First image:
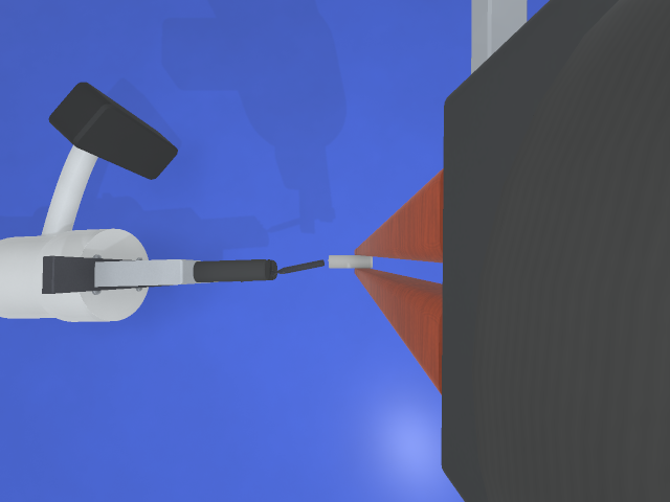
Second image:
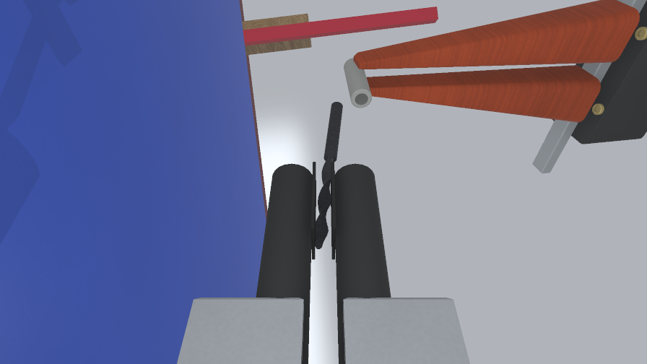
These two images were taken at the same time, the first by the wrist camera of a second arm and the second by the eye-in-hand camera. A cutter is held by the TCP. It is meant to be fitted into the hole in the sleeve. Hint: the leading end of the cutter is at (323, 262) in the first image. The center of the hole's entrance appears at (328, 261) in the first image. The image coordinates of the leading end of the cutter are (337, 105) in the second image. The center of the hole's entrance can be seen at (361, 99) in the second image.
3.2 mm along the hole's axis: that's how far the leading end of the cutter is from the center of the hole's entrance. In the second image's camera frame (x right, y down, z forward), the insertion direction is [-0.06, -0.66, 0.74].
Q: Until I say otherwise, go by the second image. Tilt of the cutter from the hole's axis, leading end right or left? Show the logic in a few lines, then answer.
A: Leading end at (337, 105)
50 mm back along its center line: (320, 234)
If it were straight, that would be at (355, 213)
The difference has a component of 40.5 px left
At about 3.96 px/mm, that's 40.5 / 3.96 = 10.2 mm
Its back end leans asin(10.2 / 50) = 12° that way, so its leading end points right
So: Right
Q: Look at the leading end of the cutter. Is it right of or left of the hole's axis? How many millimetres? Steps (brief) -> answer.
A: Leading end at (337, 105), hole at (361, 99)
Gap along the axis ≈ 3.2 mm
Pushed straight in, it lands at (336, 100)
Its miss has a component of 25.0 px left
Scale that way ≈ 2.96 px/mm
Offset = 25.0 / 2.96 = 8.4 mm
So: Left, 8.4 mm
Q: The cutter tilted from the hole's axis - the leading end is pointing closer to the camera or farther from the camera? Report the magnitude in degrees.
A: Closer, 8 degrees
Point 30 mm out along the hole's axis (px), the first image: (274, 262)
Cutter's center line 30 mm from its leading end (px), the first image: (275, 272)
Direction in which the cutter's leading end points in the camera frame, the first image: [0.96, -0.20, -0.18]
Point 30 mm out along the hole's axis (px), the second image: (375, 153)
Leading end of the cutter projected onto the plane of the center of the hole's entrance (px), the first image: (329, 262)
